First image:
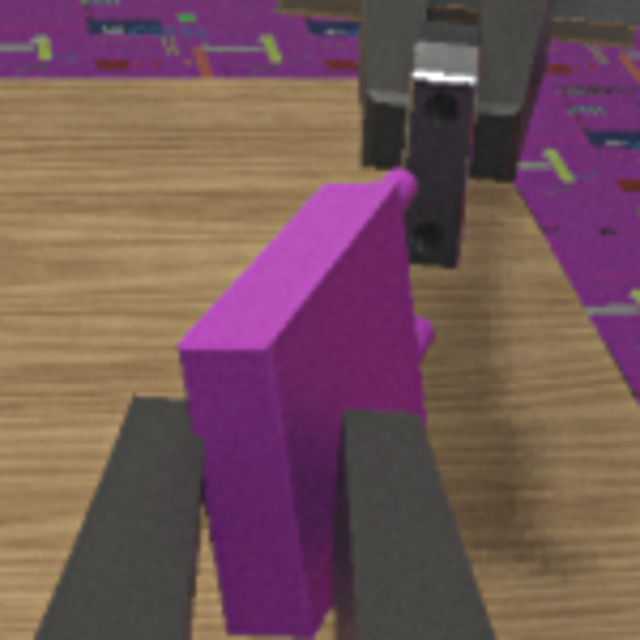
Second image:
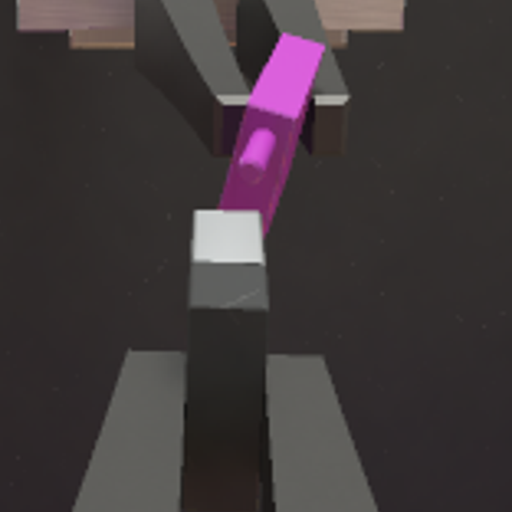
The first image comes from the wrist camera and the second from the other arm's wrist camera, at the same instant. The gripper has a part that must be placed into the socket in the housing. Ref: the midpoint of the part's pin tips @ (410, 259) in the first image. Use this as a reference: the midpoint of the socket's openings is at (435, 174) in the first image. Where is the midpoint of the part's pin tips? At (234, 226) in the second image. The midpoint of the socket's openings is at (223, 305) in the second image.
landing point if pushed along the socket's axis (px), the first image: (422, 177)
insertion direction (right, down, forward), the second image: [-0.05, 0.42, -0.91]
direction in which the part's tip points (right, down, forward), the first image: [0.37, -0.34, 0.87]
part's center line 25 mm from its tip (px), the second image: (257, 171)
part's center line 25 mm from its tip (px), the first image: (356, 338)

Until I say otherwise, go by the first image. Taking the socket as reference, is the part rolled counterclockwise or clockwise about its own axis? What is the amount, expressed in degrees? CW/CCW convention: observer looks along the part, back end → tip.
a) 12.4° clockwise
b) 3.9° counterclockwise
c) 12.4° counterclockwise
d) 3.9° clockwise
c
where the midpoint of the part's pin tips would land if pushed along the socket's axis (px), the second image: (236, 309)
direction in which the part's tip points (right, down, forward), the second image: [-0.22, 0.42, -0.88]

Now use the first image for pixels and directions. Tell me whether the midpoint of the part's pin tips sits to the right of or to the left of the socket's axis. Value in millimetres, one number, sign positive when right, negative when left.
-1.7

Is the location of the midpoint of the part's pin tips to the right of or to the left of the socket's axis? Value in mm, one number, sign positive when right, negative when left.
-1.7

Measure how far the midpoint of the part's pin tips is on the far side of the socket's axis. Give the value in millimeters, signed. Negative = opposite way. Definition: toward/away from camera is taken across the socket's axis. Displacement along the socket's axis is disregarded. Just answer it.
0.7

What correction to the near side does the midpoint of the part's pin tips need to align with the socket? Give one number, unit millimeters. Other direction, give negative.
0.7
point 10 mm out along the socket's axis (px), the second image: (223, 274)

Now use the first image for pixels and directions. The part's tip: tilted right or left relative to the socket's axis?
right
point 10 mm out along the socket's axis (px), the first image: (432, 199)

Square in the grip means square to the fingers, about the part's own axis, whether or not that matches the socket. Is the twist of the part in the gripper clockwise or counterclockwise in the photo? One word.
counterclockwise

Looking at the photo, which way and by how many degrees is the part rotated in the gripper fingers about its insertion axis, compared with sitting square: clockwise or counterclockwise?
counterclockwise, 12.2°
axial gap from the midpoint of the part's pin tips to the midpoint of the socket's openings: 29.4 mm

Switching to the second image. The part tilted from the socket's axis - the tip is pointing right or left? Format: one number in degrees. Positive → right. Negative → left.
-10.1

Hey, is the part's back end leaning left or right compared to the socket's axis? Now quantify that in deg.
10.1° right
